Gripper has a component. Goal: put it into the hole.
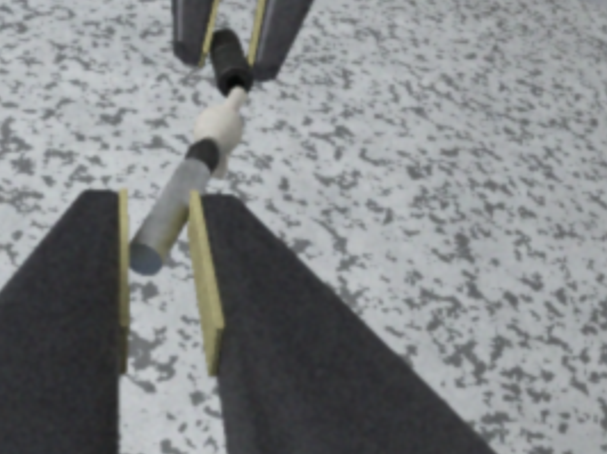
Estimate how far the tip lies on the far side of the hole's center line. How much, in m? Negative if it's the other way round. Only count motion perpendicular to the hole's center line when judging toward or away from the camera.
0.0002
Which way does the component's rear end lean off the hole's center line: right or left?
Left
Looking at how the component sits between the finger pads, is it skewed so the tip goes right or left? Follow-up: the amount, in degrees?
Right, 21°
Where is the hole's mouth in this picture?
[235, 83]
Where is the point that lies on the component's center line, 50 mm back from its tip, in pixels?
[163, 224]
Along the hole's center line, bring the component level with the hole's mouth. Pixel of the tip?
[235, 84]
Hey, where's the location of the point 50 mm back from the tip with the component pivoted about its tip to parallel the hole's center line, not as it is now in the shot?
[277, 232]
